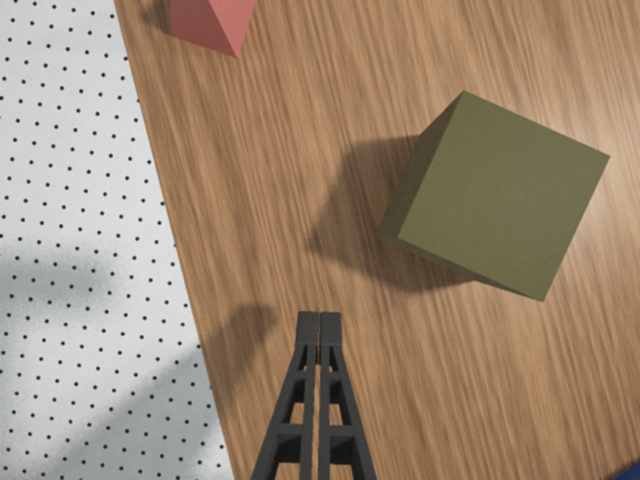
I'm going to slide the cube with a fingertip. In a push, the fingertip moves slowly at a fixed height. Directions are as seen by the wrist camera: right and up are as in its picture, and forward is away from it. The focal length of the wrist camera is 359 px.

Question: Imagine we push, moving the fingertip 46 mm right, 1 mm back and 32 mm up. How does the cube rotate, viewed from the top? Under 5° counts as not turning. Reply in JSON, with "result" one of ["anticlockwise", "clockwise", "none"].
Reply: {"result": "none"}
